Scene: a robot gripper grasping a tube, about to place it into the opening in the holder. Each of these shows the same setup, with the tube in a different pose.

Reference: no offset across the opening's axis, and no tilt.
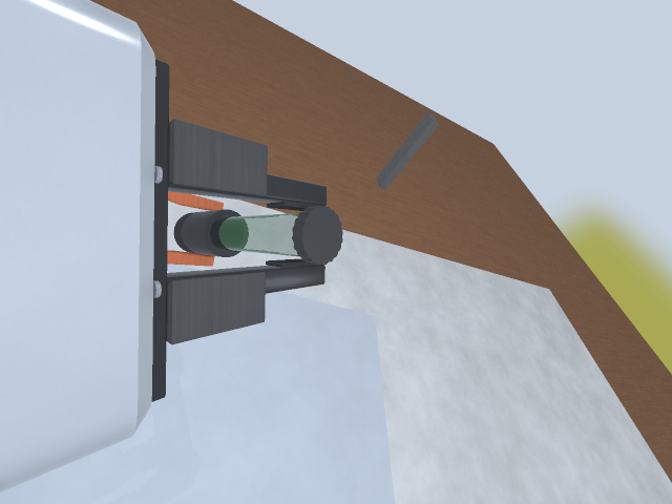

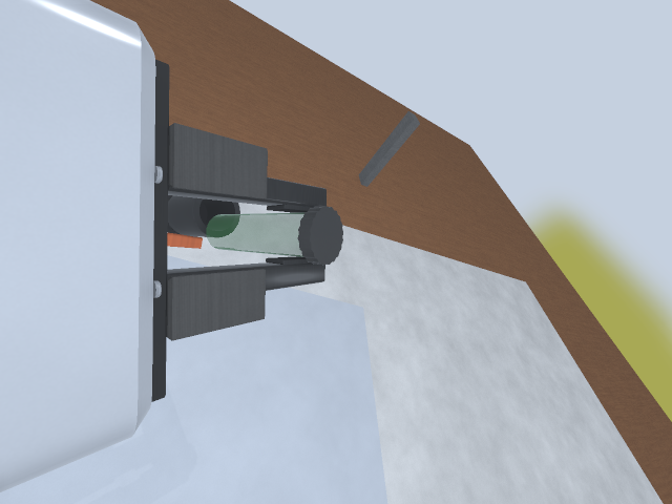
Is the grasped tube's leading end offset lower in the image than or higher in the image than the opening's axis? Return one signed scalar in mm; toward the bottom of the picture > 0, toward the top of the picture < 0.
13
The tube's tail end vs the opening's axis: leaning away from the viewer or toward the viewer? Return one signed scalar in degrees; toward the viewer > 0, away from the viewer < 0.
-4.3
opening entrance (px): (218, 211)
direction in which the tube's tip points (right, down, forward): [-0.82, -0.04, 0.57]
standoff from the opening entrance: 2 mm

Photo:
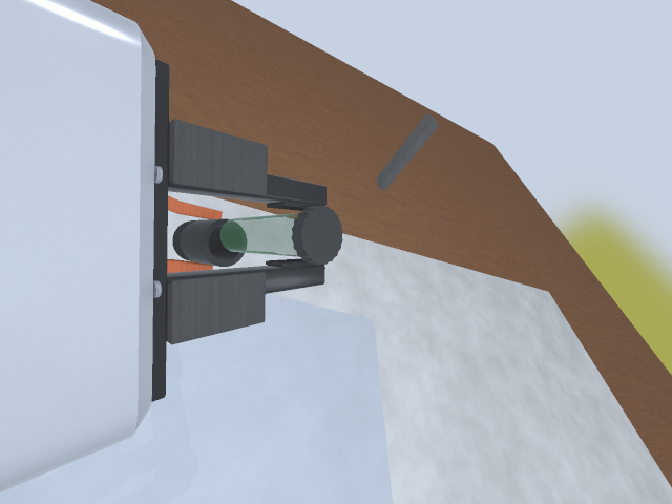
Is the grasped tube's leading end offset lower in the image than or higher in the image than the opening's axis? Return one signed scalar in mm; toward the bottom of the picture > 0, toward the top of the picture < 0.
-6
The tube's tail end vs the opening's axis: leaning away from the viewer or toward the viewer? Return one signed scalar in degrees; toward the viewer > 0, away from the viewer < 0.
0.7
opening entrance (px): (226, 242)
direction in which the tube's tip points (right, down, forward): [-0.72, -0.01, 0.69]
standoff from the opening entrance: 10 mm

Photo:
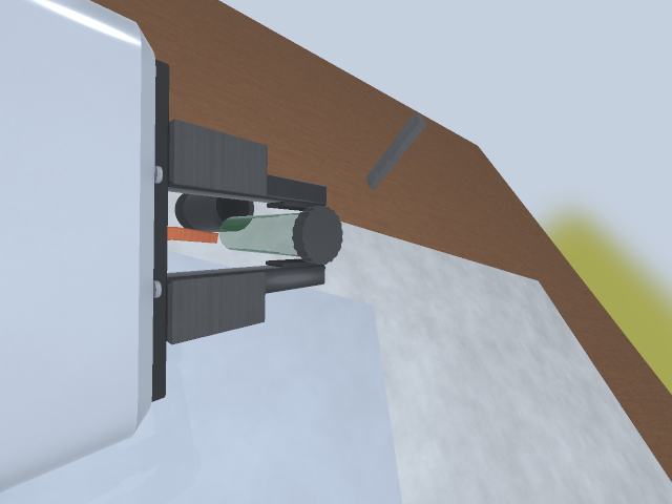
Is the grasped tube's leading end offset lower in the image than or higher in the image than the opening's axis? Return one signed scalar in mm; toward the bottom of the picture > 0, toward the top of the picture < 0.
18
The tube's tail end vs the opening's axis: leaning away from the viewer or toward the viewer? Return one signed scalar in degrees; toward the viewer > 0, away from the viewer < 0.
2.3
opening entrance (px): (233, 206)
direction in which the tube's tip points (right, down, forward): [-0.73, -0.02, 0.68]
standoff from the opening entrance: 1 mm

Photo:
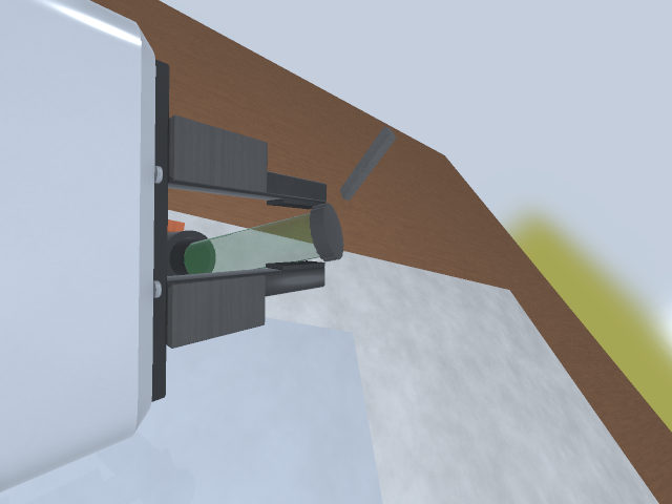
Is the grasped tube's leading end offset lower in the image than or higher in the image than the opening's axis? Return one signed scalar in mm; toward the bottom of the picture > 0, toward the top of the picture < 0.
2
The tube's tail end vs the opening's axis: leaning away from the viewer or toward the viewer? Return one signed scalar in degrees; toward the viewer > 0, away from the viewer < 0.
-16.9
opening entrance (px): (191, 258)
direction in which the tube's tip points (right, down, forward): [-0.93, 0.20, 0.31]
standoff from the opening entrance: 10 mm

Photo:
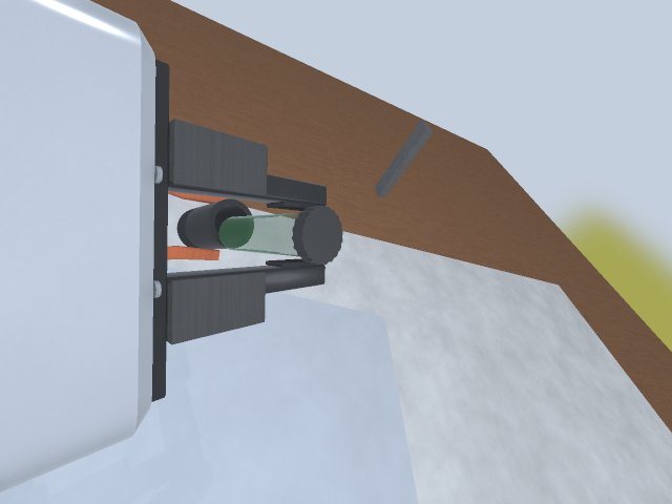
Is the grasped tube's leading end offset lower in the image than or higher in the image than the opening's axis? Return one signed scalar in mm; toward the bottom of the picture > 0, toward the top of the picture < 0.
7
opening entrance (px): (232, 223)
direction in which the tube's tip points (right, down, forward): [-0.73, -0.02, 0.68]
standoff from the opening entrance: 1 mm
